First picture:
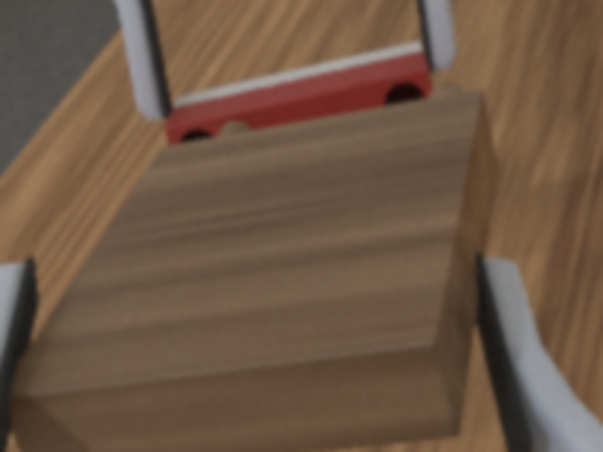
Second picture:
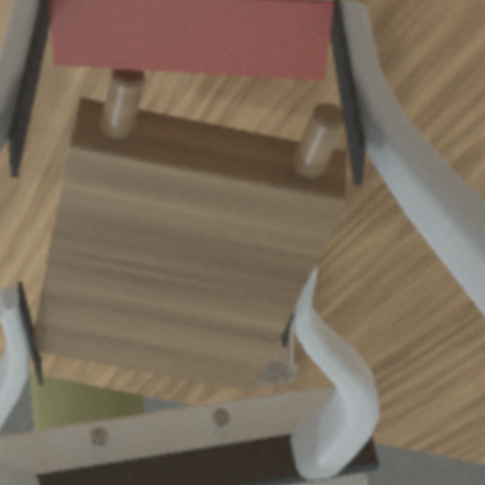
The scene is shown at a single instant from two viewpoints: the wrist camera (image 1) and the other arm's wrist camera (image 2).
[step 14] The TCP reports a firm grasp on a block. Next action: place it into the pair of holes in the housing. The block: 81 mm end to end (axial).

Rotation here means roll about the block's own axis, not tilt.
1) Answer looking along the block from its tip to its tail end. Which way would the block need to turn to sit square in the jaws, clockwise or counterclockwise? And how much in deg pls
14.8° counterclockwise
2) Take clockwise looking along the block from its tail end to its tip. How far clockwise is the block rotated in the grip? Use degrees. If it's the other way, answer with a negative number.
-14.8
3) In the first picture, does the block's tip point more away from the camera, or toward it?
away
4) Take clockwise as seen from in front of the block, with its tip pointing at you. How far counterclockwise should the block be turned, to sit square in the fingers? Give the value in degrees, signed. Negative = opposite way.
14.8
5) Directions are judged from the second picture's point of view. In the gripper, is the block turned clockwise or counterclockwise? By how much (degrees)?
14.8° clockwise
